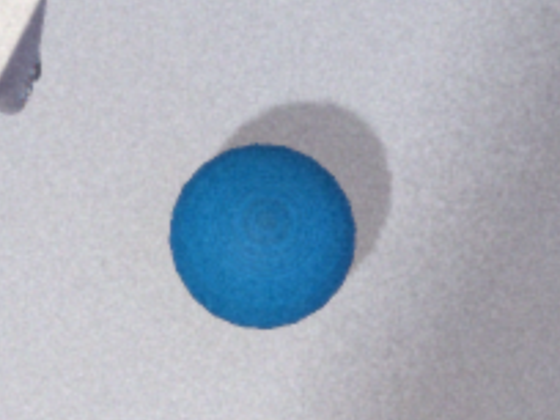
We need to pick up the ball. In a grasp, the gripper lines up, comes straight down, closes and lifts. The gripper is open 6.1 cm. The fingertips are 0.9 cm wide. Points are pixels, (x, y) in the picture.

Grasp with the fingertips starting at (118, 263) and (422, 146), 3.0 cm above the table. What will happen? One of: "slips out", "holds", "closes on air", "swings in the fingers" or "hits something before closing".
slips out
